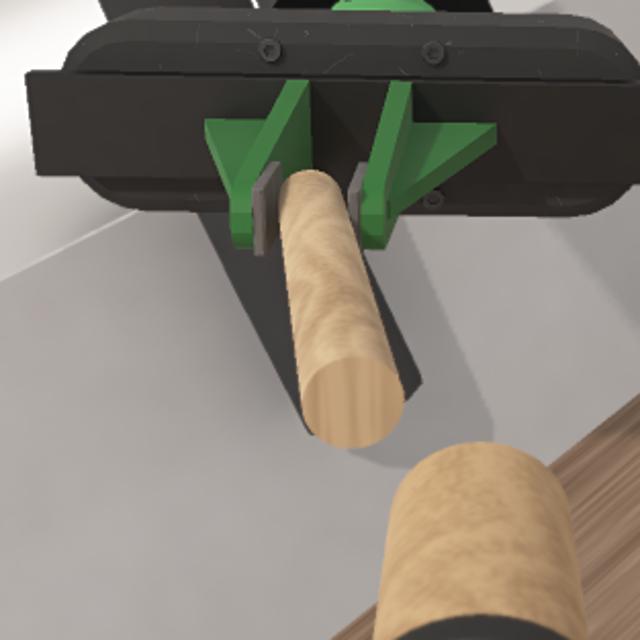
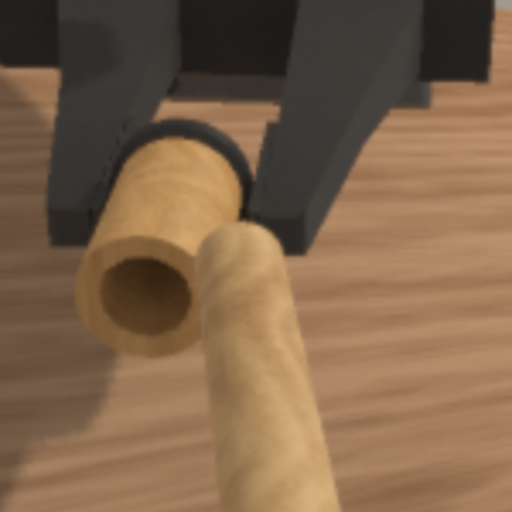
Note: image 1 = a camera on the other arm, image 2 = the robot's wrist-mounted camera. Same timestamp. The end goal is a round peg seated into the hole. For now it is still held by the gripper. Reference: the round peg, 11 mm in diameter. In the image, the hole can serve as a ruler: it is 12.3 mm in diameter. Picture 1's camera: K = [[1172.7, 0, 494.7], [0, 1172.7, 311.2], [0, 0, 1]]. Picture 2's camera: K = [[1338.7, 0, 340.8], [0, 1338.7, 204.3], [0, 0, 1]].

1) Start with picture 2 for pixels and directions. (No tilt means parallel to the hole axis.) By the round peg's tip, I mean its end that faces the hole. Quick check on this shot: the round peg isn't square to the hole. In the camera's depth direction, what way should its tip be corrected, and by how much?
Toward the camera, 4°

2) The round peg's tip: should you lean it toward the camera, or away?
toward

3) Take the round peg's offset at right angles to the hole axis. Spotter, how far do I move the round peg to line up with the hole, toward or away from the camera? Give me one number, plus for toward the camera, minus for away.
-14 mm

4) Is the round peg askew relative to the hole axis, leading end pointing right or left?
left
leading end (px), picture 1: (353, 403)
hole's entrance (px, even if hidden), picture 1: (480, 523)
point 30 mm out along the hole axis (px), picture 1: (480, 401)
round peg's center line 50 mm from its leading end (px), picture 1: (321, 256)
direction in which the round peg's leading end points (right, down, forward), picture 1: [0.20, 0.36, -0.91]
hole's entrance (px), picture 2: (145, 298)
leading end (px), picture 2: (238, 261)
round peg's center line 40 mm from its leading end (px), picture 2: (271, 458)
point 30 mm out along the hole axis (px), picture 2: (99, 436)
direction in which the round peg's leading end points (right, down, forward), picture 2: [-0.15, -0.45, 0.88]
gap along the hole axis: 7 mm
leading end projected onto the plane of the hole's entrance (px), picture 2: (245, 233)
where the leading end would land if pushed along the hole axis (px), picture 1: (346, 434)
